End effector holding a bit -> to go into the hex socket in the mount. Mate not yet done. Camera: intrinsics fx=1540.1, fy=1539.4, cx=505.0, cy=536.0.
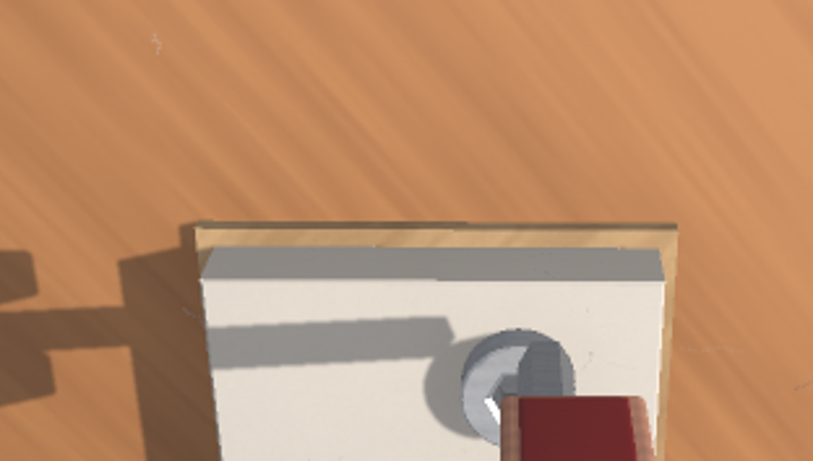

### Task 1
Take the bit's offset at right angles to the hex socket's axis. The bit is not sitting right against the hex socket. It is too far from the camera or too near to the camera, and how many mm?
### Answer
Too near to the camera, by 10.5 mm.
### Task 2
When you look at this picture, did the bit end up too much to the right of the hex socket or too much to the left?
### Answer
right
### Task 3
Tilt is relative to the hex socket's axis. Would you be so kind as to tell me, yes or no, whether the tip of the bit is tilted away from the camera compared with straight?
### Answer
Yes
